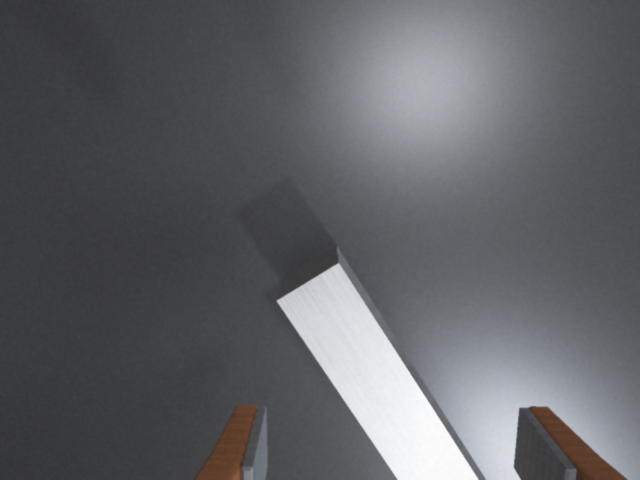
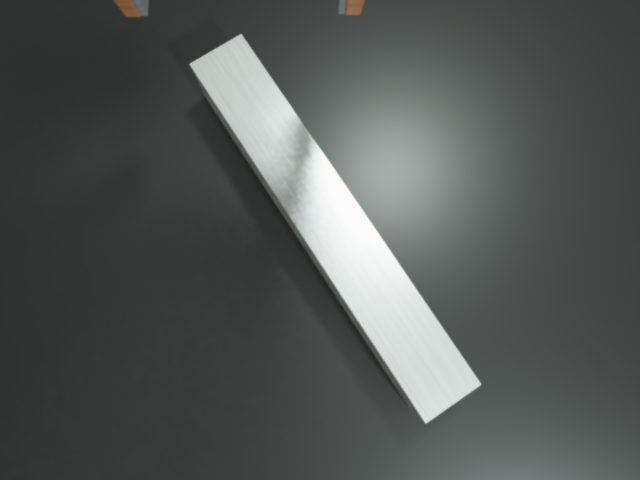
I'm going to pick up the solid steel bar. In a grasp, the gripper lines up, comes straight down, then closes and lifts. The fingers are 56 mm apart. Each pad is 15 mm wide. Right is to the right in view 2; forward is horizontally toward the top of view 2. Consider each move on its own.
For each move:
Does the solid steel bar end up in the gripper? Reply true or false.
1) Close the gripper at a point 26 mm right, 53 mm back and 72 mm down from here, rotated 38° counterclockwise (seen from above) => true
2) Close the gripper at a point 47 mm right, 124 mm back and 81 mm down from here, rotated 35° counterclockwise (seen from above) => false
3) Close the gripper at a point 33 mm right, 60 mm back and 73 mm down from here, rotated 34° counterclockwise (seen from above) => true
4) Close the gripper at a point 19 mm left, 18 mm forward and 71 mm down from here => false
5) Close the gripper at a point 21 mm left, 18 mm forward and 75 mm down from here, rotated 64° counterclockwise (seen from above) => false
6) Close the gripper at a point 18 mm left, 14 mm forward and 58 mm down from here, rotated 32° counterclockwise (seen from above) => false
